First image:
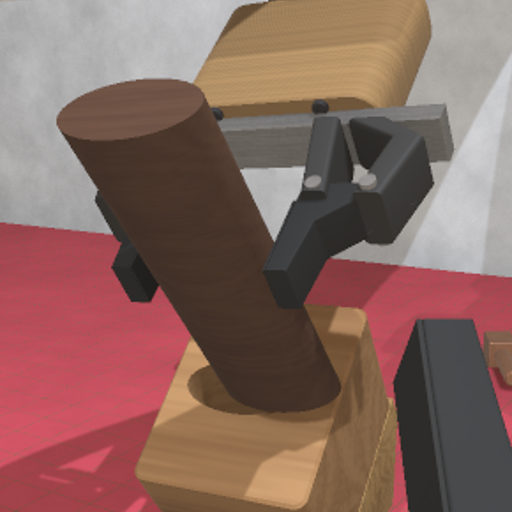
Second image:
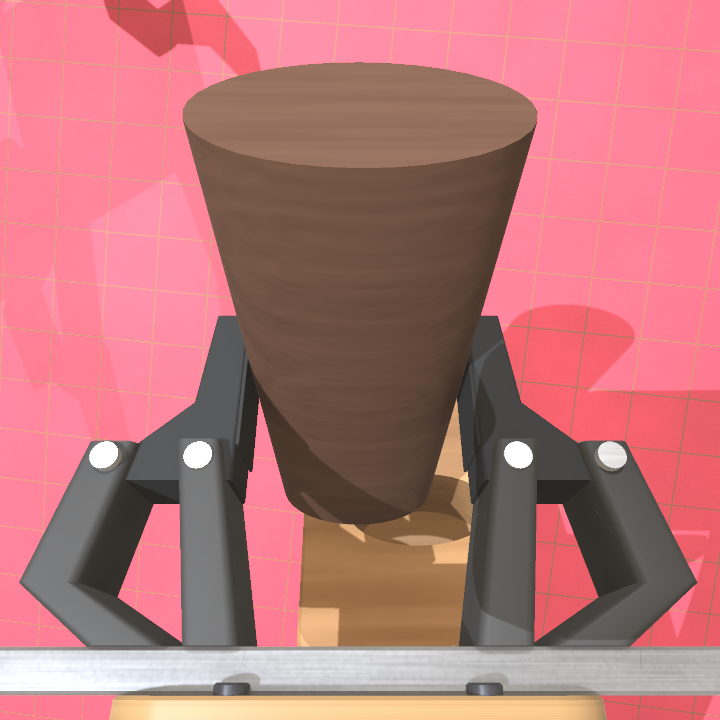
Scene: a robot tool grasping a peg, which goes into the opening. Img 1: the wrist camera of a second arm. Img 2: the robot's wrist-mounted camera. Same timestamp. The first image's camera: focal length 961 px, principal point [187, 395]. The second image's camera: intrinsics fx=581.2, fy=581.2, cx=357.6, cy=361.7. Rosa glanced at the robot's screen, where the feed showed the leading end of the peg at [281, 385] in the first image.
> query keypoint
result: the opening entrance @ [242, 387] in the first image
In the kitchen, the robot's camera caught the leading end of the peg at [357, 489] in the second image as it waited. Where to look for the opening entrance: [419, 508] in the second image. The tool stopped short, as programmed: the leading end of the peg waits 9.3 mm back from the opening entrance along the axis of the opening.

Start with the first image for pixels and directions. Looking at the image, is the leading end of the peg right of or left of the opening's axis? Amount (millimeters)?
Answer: 12 mm right
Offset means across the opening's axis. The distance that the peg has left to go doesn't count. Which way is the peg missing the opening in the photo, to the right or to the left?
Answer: It's missing it to the right.
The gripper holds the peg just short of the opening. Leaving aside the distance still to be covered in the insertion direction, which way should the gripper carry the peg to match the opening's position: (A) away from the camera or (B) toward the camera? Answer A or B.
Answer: A
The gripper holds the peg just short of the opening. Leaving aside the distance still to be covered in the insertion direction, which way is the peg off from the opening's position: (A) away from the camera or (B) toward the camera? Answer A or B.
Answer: B
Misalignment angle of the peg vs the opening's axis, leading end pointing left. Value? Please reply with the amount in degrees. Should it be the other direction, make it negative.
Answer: -4
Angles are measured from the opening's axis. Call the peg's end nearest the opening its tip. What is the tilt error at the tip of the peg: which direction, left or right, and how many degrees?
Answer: Right, 4°
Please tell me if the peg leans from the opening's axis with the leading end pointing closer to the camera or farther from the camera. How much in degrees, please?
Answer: 2° closer
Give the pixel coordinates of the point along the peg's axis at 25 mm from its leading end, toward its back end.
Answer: [256, 340]
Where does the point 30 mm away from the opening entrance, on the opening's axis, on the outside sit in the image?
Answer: [218, 334]
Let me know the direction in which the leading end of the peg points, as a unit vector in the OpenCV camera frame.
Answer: [0.38, 0.54, 0.75]
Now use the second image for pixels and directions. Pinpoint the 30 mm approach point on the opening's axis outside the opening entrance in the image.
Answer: [420, 468]
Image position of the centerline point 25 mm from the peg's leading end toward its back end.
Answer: [357, 451]
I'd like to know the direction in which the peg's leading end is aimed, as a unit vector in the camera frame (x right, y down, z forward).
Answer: [0.00, 0.55, 0.83]
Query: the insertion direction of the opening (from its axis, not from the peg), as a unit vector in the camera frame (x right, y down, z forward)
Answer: [0.08, 0.54, 0.84]
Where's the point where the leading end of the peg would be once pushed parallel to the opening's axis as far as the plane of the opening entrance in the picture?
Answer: [359, 500]
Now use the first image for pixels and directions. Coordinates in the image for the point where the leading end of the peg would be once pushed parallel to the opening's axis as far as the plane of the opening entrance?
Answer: [288, 401]
